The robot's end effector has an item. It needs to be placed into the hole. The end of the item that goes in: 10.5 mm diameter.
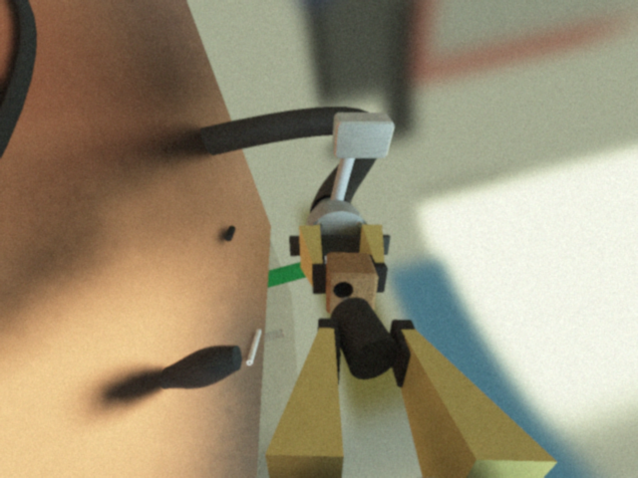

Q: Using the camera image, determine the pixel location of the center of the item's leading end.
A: [345, 304]
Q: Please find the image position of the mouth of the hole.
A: [343, 290]
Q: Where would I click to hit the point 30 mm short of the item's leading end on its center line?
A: [370, 351]
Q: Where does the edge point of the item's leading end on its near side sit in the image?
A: [344, 297]
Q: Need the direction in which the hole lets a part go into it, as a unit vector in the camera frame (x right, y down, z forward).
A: [0.02, -0.40, 0.92]
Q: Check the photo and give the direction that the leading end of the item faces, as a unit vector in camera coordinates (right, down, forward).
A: [-0.25, -0.37, 0.90]
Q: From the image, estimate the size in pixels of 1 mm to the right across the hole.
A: 1.7
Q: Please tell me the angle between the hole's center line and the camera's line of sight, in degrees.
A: 38°
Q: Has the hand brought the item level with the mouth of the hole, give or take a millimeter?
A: no
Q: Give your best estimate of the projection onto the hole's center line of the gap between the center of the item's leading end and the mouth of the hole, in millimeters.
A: 9.6 mm
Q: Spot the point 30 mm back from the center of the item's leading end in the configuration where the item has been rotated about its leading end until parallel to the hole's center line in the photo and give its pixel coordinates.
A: [351, 354]
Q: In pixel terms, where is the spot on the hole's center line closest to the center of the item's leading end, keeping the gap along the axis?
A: [344, 301]
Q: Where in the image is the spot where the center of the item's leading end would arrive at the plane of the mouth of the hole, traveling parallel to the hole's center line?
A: [343, 292]
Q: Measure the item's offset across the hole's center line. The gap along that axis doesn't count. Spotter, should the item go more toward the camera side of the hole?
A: Yes
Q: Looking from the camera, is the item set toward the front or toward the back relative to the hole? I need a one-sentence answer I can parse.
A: It is set toward the back.
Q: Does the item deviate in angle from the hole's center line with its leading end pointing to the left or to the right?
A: left
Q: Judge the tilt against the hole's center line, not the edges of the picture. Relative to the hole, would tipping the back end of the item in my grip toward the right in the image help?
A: No
